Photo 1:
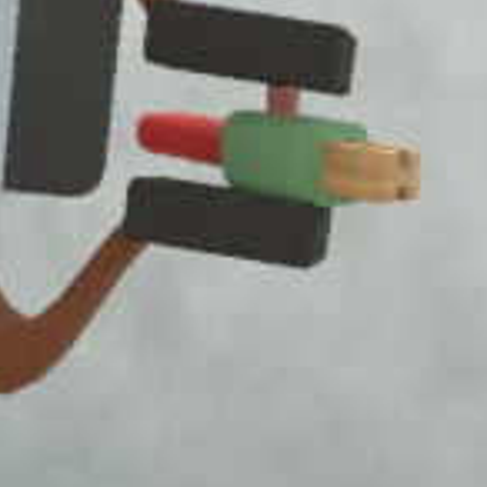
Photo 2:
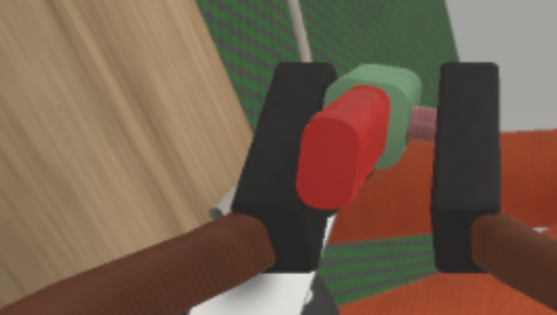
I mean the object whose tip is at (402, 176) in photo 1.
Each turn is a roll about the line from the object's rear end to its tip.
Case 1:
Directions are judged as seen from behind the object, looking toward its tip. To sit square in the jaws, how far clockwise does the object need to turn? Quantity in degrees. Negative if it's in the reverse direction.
-9
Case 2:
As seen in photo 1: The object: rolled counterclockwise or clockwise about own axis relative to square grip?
counterclockwise
